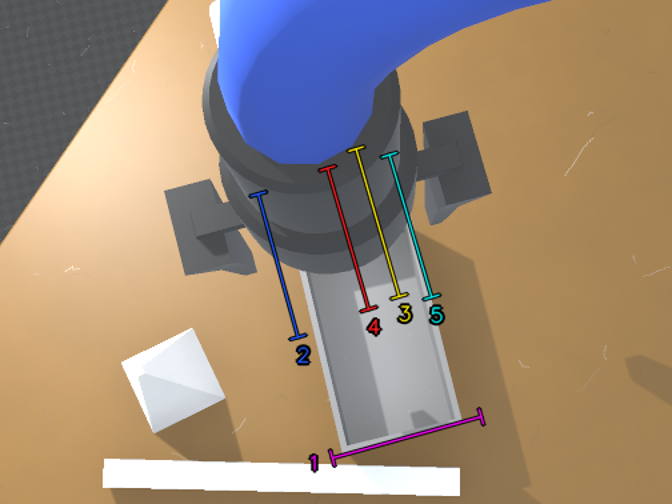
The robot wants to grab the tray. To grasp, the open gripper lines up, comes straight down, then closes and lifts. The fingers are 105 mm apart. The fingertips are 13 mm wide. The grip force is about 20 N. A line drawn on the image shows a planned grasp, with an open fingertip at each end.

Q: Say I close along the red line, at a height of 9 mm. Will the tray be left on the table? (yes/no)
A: no
